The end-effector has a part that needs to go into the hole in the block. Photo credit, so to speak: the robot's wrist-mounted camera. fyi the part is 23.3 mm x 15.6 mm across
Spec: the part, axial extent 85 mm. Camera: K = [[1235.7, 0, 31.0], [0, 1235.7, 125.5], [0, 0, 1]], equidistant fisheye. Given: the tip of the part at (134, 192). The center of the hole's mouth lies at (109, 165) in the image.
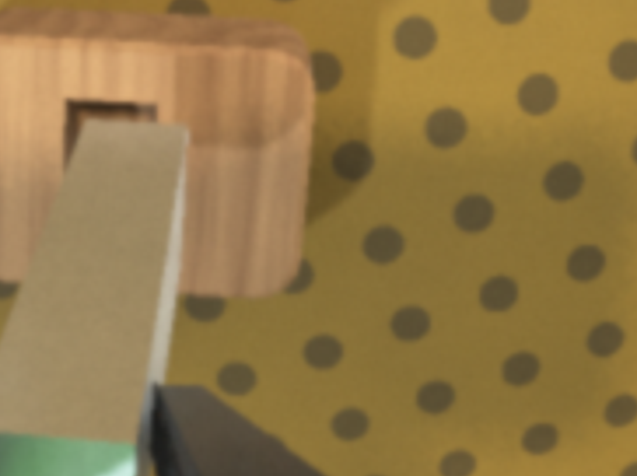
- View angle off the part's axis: 24 degrees
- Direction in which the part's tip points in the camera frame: [0.17, -0.34, 0.93]
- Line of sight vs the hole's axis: 23 degrees
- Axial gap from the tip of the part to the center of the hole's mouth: 20.1 mm
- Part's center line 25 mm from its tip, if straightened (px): (117, 262)
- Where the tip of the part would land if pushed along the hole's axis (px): (144, 146)

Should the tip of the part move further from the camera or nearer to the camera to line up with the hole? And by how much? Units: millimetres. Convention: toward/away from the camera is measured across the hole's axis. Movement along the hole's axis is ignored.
5.2 mm further
